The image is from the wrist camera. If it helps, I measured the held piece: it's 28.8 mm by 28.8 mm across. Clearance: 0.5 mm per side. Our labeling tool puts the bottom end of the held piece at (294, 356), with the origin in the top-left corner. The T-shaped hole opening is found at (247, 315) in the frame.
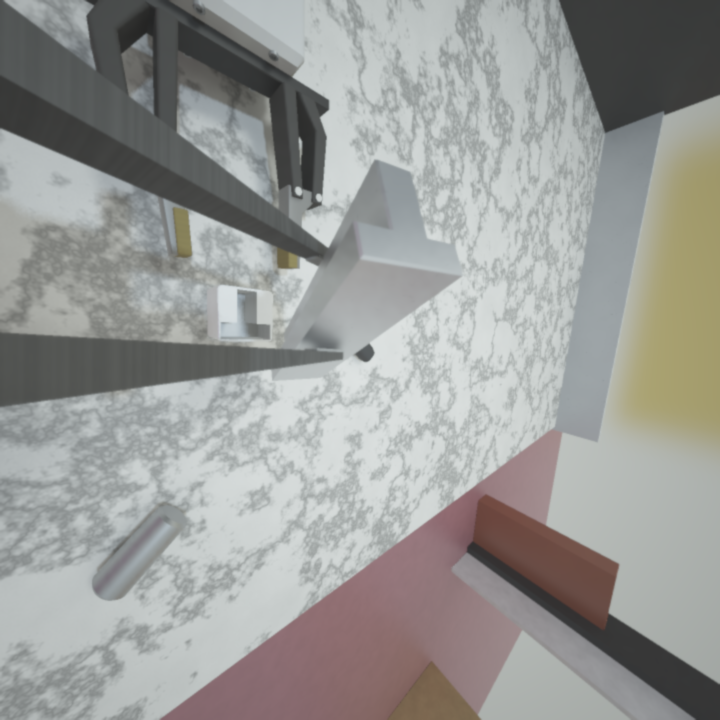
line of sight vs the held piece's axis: 22°
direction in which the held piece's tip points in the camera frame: [-0.43, 0.28, 0.86]
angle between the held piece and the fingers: 61°
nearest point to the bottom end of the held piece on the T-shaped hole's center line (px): (261, 315)
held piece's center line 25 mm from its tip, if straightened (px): (316, 362)
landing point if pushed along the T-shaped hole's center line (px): (277, 351)

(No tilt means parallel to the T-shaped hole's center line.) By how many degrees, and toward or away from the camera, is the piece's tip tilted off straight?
17 degrees, away from the camera.

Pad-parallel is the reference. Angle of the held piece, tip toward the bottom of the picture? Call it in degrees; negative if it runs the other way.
17

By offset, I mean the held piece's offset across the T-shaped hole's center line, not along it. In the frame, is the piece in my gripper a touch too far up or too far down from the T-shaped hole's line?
down

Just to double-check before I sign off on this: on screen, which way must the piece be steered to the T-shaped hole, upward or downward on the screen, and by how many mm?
Upward, 19.4 mm

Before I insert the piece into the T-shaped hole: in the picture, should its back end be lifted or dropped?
Dropped

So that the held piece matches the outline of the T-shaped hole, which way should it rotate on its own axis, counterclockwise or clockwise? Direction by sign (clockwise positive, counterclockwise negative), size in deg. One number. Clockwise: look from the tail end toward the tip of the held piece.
-1

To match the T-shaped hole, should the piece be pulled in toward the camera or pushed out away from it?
Pulled in

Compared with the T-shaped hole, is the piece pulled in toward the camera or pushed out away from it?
Pushed out
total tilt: 28°
